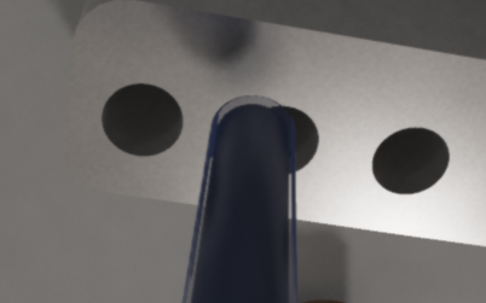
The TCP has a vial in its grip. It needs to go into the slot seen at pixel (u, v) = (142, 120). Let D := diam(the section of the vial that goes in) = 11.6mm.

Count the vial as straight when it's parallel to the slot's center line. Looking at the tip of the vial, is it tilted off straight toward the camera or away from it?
Toward
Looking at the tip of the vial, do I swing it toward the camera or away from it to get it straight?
Away
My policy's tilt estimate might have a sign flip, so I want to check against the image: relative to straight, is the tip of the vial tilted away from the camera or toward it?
The tip is tilted toward the camera.
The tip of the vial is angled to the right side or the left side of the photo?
It is angled to the right side.
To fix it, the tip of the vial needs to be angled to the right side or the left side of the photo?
It needs to be angled to the left side.
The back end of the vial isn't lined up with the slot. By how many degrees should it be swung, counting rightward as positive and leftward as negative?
+5°
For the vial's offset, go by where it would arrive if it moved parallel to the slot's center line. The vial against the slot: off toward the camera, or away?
toward the camera
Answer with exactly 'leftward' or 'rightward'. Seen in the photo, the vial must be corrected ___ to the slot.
leftward
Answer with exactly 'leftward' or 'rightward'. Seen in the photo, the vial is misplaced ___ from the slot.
rightward
